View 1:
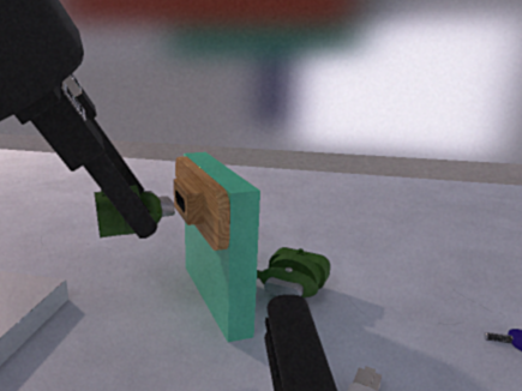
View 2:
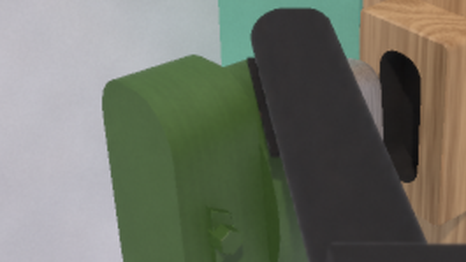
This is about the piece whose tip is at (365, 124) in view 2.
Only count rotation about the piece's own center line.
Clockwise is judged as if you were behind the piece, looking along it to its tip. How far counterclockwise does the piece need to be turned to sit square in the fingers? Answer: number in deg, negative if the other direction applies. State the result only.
-14.6
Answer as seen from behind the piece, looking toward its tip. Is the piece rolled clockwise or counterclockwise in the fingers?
Counterclockwise
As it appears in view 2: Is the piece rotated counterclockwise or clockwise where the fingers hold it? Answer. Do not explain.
Counterclockwise
